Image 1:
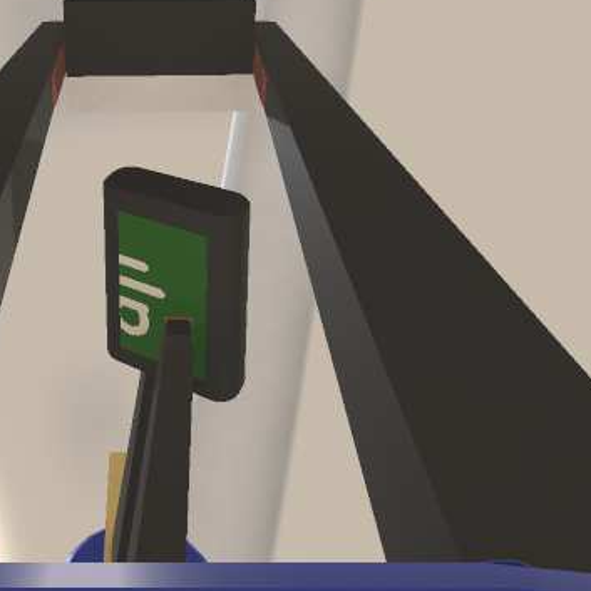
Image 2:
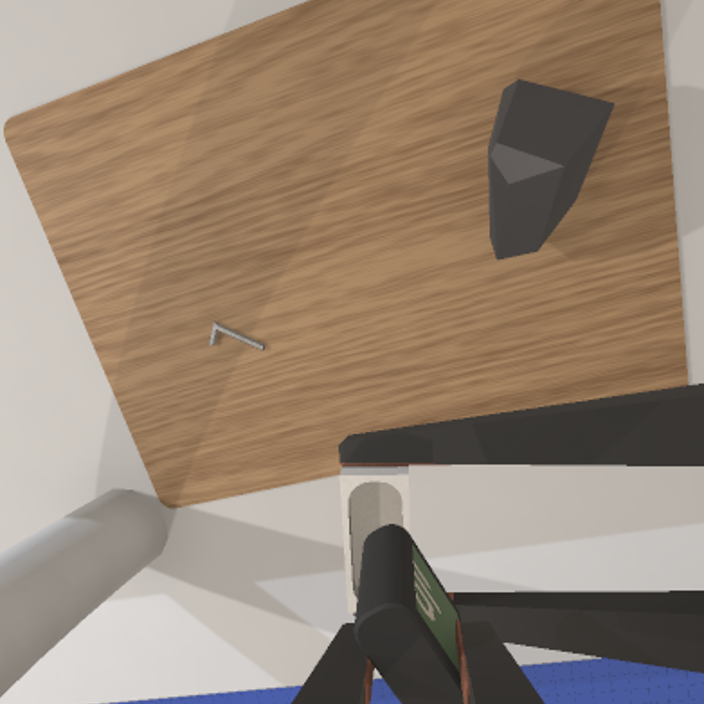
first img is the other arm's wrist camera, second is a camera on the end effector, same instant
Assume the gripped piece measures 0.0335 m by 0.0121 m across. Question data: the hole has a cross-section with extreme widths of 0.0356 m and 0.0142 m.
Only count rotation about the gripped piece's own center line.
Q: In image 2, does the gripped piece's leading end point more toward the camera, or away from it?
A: away
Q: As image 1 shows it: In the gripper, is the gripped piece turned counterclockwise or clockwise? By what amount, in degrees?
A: 30° clockwise
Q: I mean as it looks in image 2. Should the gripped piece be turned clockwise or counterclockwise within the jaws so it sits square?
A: clockwise
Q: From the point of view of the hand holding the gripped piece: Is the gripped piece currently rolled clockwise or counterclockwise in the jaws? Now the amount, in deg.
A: 30° counterclockwise
